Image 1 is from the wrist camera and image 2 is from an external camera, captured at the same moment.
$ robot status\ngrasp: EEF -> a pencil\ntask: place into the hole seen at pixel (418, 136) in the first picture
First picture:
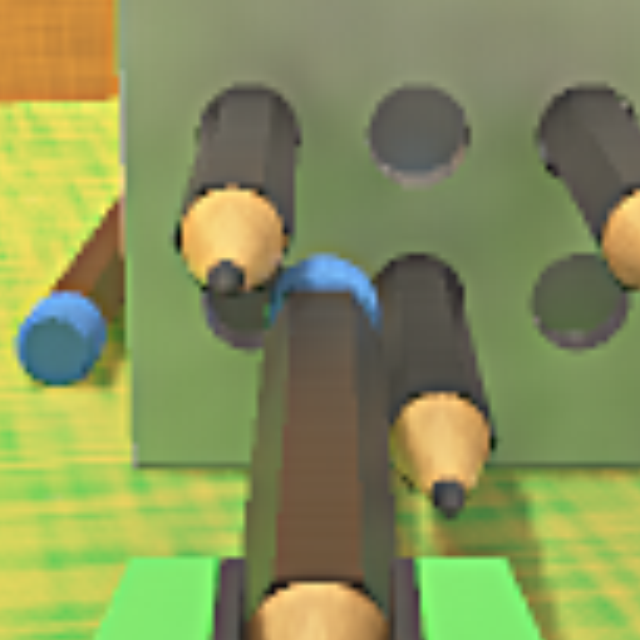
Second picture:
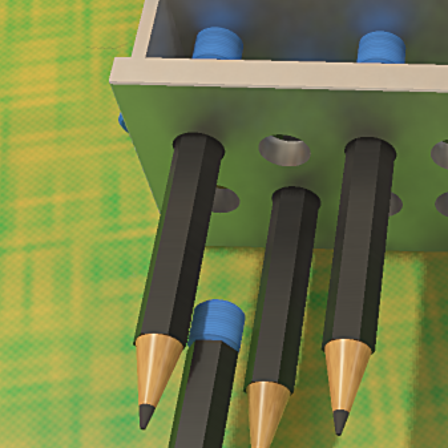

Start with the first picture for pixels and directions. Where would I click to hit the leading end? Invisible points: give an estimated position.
(323, 309)
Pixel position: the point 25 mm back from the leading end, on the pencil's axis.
(322, 383)
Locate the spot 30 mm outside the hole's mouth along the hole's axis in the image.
(432, 193)
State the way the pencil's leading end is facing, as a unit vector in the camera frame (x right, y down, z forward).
[0.01, -0.36, 0.93]
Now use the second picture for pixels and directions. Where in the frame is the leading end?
(220, 310)
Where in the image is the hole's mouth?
(284, 150)
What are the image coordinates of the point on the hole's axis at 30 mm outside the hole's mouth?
(266, 265)
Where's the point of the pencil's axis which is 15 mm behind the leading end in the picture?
(209, 372)
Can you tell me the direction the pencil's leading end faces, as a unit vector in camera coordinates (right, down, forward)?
[0.04, -0.84, 0.55]
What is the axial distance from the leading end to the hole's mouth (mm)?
35.0
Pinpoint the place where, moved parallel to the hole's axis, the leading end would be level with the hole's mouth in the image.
(243, 177)
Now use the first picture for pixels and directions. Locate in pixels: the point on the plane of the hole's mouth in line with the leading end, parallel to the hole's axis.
(322, 227)
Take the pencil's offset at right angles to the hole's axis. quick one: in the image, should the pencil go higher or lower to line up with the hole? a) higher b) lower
a
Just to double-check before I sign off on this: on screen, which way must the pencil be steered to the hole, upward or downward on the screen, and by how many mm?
Upward, 10.2 mm
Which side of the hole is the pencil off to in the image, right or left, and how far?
Left, 10.7 mm
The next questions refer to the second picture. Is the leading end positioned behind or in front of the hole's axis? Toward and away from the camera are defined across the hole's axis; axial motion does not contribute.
Behind
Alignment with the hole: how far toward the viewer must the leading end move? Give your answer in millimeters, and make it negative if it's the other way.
+12.6
